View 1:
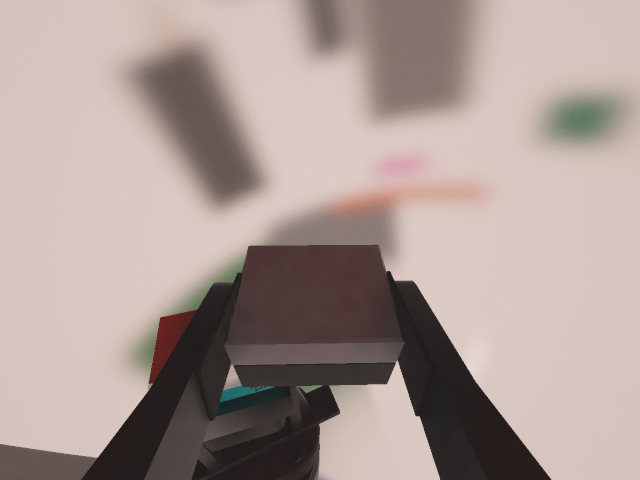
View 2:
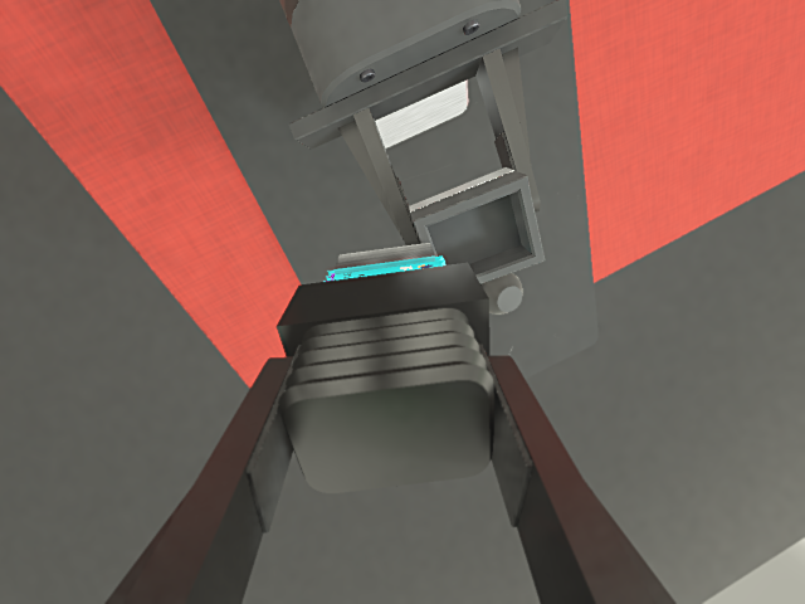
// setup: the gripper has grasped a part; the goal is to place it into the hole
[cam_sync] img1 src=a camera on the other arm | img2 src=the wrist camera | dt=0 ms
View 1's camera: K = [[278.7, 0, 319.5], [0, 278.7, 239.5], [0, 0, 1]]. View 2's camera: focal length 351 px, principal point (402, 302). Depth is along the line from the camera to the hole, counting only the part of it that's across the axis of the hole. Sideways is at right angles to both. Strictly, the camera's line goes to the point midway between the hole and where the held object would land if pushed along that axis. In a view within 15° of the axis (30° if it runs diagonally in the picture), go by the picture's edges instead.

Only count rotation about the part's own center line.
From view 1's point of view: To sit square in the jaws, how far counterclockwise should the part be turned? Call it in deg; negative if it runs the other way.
8

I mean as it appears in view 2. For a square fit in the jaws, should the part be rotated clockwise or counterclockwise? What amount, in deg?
clockwise, 8°

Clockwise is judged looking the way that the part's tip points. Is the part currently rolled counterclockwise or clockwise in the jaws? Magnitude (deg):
counterclockwise, 8°
